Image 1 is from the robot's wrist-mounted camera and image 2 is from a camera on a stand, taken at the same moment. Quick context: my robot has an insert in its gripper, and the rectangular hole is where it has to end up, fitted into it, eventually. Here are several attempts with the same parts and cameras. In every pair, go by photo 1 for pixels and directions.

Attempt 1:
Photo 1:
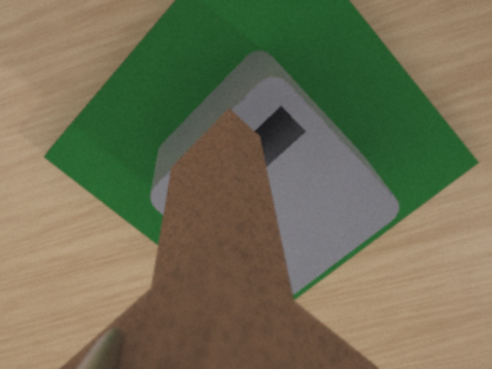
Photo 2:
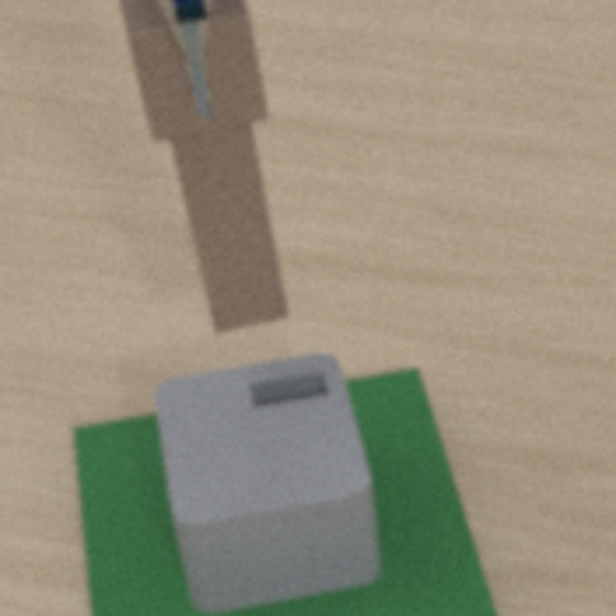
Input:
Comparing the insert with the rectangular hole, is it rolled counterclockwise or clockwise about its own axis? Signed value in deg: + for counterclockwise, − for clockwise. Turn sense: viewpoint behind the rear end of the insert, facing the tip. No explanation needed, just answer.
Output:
1

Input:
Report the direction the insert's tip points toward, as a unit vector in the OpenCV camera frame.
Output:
[0.02, -0.55, 0.84]

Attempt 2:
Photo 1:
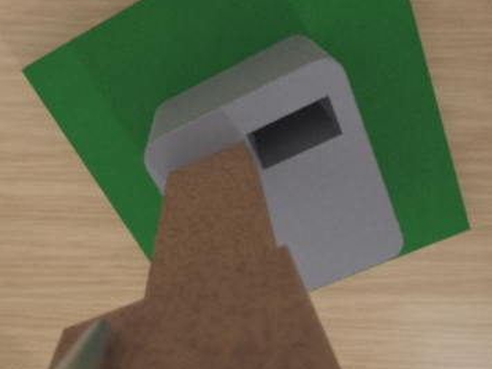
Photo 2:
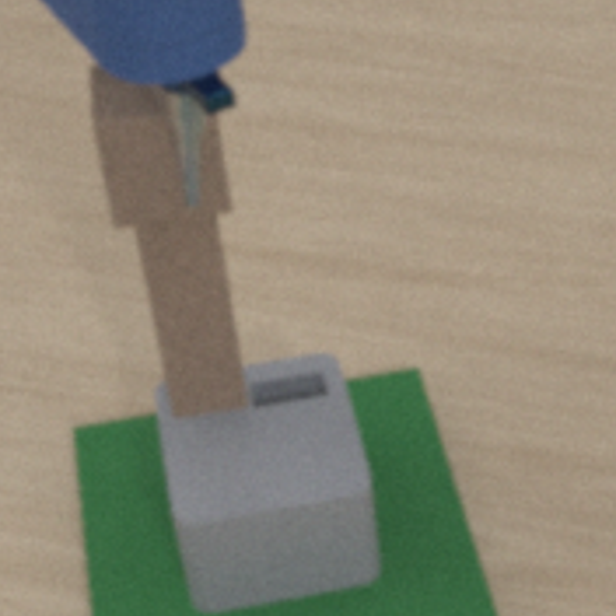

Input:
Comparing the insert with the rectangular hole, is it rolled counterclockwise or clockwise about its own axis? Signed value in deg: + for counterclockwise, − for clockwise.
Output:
-2

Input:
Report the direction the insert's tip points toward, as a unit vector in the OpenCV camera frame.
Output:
[0.02, -0.48, 0.87]

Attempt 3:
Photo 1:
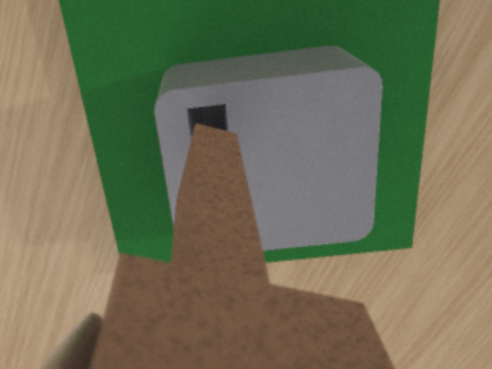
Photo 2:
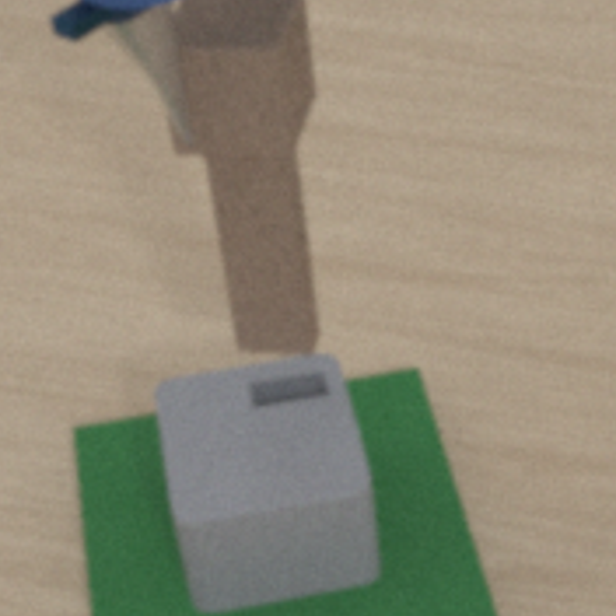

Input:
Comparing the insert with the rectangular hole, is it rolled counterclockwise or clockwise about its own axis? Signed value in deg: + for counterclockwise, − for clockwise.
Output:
-21

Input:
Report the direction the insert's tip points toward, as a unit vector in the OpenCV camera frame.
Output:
[0.00, -0.50, 0.87]

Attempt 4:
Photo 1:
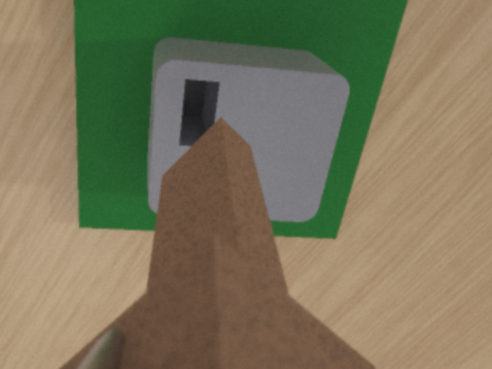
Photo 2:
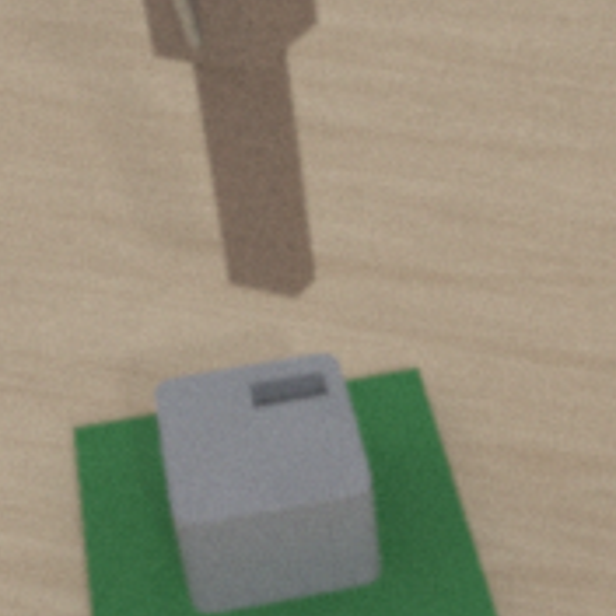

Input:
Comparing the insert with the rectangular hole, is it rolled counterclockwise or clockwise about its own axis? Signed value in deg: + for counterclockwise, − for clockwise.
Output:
-38

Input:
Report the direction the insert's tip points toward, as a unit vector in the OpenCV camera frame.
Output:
[-0.01, -0.52, 0.85]

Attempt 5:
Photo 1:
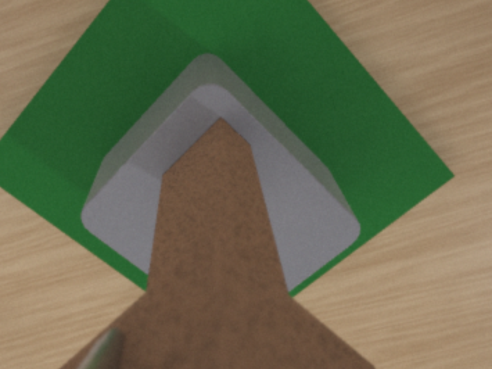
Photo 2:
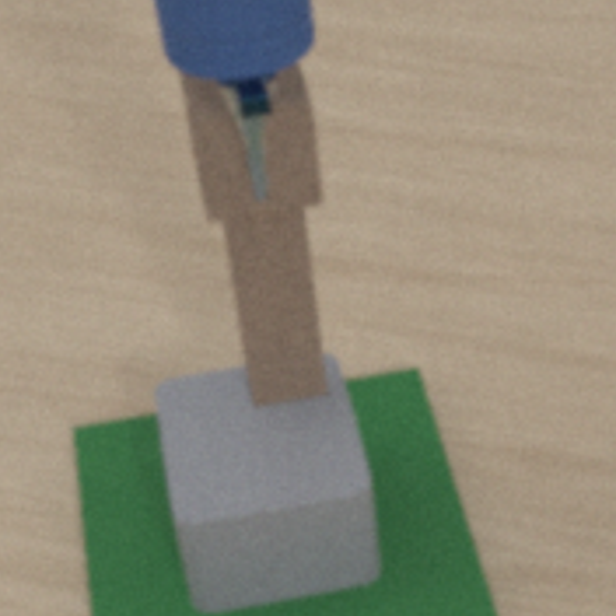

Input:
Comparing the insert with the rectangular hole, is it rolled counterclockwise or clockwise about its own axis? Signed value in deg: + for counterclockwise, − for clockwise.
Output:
0

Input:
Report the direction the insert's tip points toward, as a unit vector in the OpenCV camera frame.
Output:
[-0.01, -0.52, 0.85]

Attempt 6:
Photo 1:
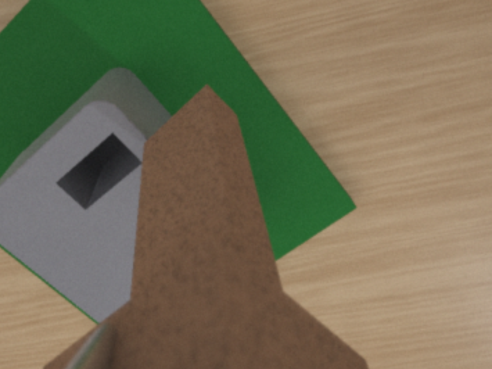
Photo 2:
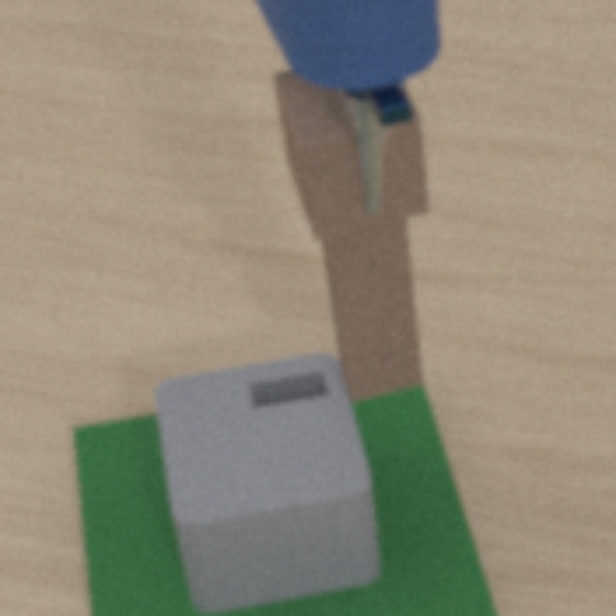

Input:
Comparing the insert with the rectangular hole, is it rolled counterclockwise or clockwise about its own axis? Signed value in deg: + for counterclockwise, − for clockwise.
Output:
3

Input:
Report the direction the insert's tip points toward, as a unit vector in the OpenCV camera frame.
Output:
[-0.05, -0.61, 0.79]
